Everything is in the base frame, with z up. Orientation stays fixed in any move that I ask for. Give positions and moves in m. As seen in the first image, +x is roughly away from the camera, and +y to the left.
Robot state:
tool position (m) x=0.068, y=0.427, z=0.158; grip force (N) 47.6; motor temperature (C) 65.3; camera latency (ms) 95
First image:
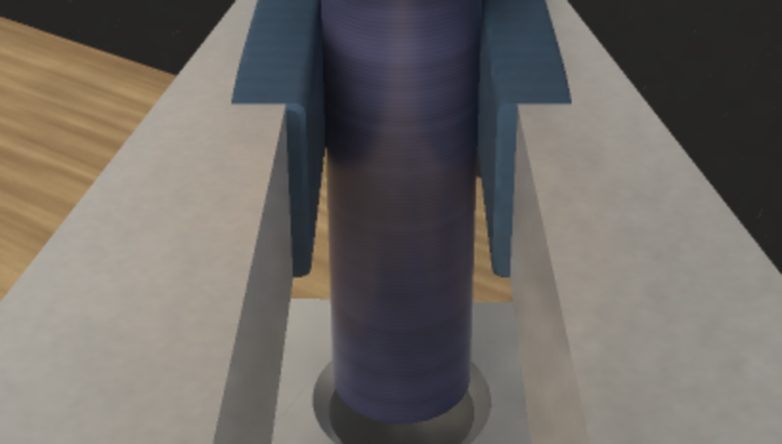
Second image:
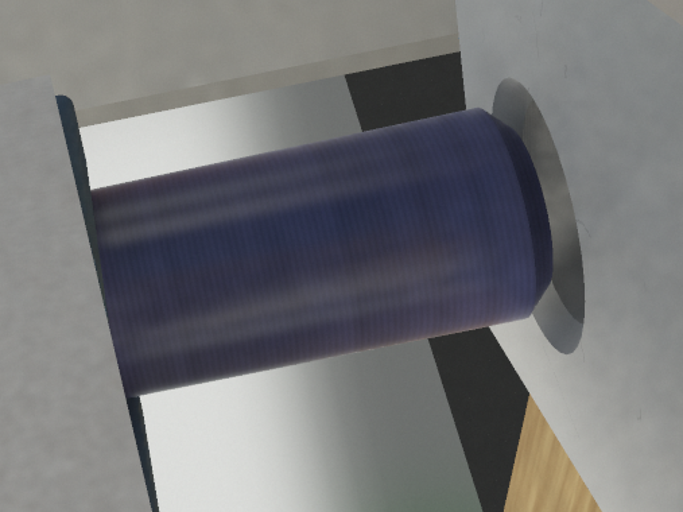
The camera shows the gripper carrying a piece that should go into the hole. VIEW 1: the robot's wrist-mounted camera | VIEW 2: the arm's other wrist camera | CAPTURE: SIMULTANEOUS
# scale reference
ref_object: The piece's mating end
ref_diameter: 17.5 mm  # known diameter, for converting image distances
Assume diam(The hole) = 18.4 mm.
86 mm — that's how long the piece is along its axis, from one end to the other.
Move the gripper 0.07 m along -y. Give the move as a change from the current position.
x=0.000, y=-0.070, z=0.000
